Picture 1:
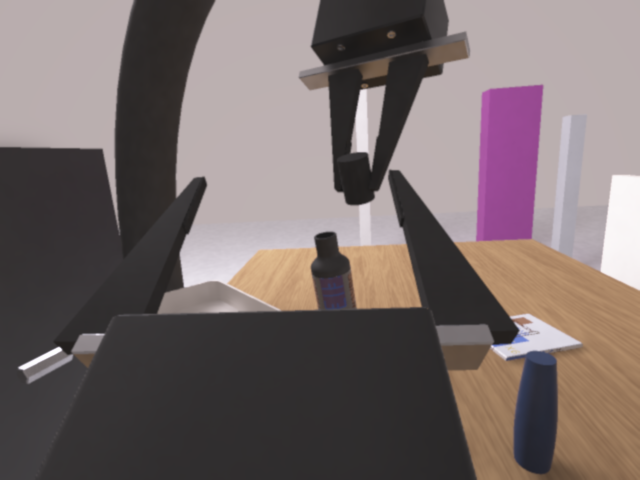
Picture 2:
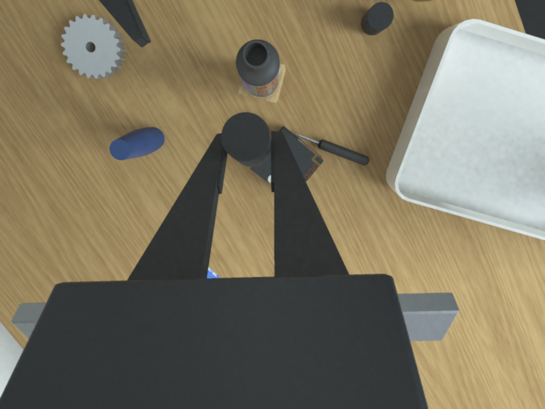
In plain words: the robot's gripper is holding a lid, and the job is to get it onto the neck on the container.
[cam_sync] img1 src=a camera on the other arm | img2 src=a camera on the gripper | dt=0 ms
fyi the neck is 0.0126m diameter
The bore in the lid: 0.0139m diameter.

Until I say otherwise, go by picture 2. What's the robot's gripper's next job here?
Swing the lid's back end 8.0 degrees toward the bottom of the picture, pivoting on its leading end. Shift the lid 1.8 mm right and 42.1 mm toward the top of the picture. Then guide it straight on.
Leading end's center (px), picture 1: (360, 199)
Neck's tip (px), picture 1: (325, 235)
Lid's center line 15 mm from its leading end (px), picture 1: (356, 177)
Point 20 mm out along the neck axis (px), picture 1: (319, 199)
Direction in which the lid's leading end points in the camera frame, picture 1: [0.22, 0.88, 0.43]
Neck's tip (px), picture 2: (256, 54)
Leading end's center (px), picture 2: (251, 146)
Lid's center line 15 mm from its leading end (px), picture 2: (248, 141)
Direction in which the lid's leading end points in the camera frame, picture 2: [0.03, -0.01, 1.00]
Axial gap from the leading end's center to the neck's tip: 8.5 mm
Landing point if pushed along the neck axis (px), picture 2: (252, 146)
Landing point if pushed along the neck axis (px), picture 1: (361, 212)
